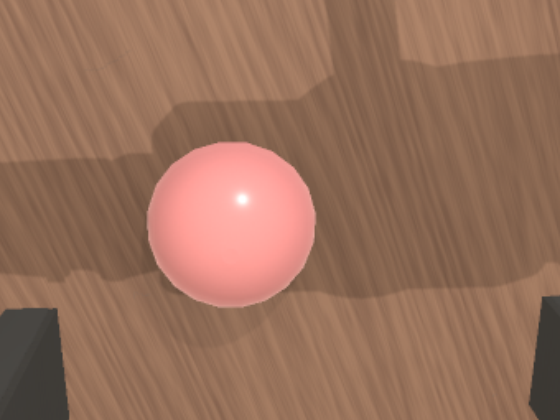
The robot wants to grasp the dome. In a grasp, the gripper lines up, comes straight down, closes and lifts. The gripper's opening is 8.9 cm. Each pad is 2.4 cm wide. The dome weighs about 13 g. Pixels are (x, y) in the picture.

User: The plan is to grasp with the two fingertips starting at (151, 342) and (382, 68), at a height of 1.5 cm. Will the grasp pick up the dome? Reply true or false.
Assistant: false
